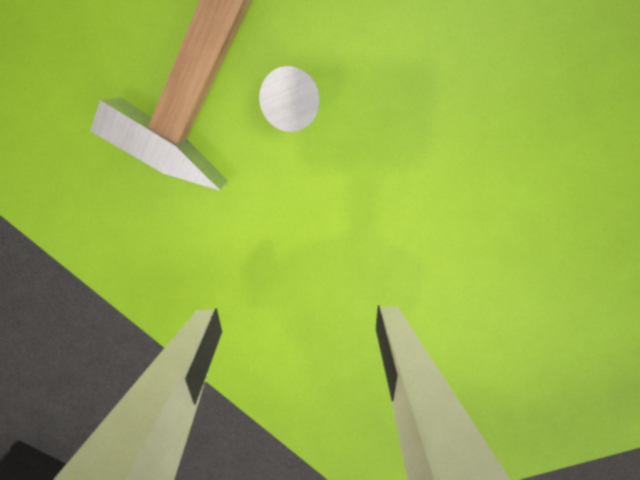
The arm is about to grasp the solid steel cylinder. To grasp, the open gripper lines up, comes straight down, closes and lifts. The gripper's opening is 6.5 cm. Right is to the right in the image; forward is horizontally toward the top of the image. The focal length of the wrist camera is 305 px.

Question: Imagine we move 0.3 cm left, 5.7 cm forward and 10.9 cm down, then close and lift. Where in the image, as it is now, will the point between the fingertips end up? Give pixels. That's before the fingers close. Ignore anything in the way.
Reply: (299, 130)

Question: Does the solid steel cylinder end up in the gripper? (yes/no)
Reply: no
